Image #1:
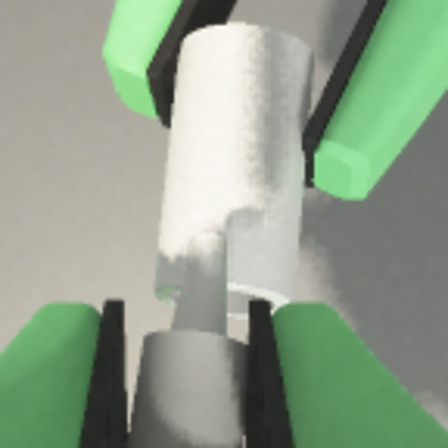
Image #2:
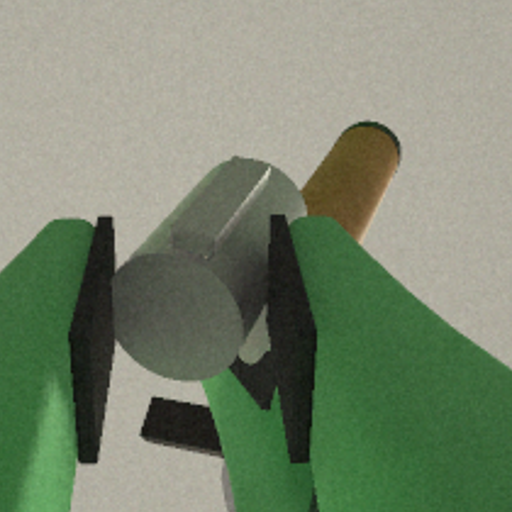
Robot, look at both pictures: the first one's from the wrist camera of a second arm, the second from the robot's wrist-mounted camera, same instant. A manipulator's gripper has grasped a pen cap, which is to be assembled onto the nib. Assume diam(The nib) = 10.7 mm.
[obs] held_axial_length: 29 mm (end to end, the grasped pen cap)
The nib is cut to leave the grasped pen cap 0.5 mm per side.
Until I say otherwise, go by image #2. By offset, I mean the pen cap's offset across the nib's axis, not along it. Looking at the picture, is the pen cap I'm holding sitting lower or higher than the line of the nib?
higher
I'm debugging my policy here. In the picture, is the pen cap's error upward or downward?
Upward
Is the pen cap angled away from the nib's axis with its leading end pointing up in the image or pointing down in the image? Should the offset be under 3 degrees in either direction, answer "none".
up
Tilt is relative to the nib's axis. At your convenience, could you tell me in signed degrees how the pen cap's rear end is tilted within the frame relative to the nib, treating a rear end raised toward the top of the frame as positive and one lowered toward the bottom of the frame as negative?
-4°
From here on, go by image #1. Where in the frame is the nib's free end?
(209, 239)
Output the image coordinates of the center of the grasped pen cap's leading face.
(222, 302)
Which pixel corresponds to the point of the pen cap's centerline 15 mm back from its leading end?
(235, 171)
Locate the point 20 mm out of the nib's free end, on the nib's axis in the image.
(232, 38)
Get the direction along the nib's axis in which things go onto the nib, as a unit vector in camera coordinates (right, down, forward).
[-0.11, 0.97, -0.21]
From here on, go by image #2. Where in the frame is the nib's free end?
(249, 354)
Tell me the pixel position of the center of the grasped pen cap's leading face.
(250, 212)
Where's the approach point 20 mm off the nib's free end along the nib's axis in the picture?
(203, 430)
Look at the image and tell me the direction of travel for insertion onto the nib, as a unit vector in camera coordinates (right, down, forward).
[0.36, -0.39, 0.85]
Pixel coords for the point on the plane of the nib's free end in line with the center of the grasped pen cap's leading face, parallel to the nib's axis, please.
(251, 211)
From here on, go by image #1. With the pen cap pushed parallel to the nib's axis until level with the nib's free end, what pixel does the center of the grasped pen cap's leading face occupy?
(222, 307)
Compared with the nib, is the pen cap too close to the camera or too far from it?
Too far
